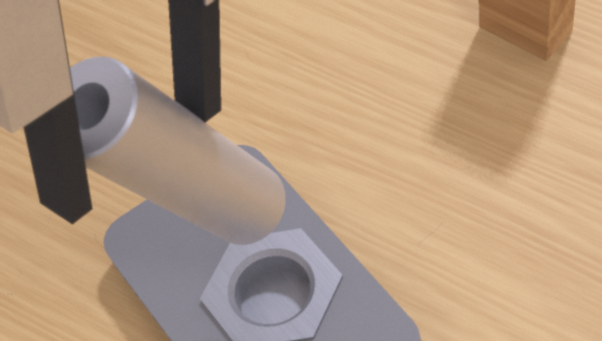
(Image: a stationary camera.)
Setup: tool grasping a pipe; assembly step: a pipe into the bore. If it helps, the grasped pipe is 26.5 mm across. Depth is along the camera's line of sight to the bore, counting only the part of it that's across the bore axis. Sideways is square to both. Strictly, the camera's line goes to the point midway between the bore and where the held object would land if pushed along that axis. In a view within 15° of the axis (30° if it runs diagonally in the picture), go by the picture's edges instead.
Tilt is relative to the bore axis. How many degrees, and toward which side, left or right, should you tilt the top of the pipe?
19 degrees, right
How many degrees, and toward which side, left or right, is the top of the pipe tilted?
19 degrees, left
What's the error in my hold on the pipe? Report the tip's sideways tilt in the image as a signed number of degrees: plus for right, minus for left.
19°
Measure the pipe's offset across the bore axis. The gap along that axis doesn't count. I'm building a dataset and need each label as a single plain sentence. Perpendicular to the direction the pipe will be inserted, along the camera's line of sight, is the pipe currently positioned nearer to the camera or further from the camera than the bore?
It is positioned further from the camera.
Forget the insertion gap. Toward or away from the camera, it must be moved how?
Toward the camera
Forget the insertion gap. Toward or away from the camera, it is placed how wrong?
Too far away from the camera
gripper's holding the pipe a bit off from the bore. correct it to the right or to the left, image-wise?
to the left
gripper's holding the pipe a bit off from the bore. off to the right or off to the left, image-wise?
to the right
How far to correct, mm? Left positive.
3 mm
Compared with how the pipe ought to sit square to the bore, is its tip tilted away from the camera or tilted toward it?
Away from the camera
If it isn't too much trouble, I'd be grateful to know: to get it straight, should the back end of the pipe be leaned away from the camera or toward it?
Away
